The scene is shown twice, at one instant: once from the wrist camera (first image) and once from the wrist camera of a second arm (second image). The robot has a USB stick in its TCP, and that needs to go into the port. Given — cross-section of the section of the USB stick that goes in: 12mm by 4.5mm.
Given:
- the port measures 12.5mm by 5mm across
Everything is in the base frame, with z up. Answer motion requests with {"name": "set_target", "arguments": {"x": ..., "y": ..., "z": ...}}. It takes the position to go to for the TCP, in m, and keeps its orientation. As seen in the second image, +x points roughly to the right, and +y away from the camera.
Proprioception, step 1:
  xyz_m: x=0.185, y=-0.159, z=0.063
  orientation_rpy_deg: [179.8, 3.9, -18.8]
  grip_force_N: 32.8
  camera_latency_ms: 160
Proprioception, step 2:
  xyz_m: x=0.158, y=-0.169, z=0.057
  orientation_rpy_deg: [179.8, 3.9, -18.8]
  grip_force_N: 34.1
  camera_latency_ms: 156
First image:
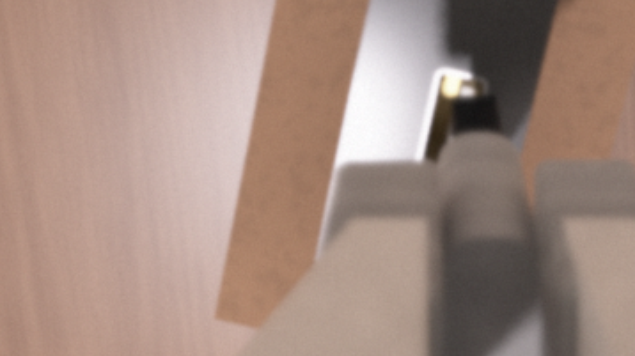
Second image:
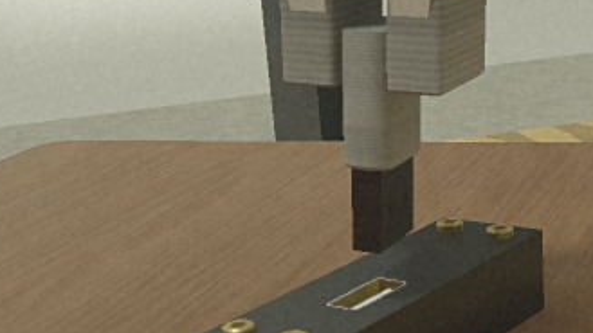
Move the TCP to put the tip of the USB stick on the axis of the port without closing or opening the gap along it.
{"name": "set_target", "arguments": {"x": 0.155, "y": -0.169, "z": 0.057}}
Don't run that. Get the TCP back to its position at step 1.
{"name": "set_target", "arguments": {"x": 0.185, "y": -0.159, "z": 0.063}}
